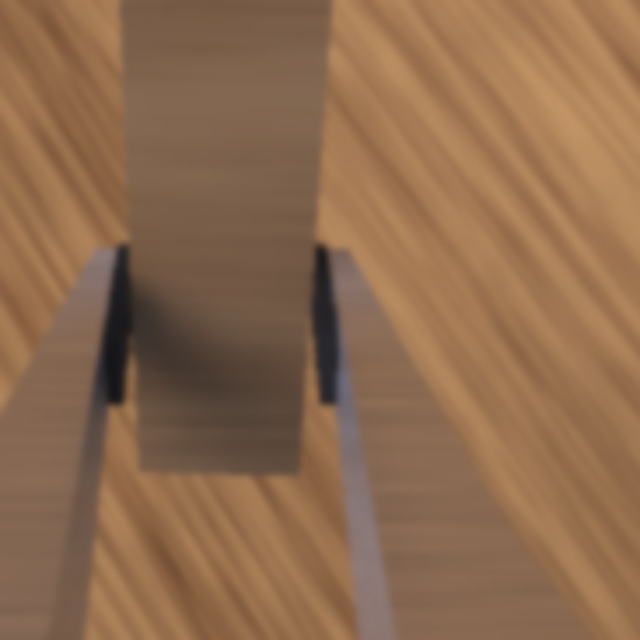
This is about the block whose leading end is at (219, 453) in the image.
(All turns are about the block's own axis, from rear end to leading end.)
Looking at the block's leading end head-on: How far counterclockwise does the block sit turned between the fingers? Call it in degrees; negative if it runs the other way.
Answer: 1
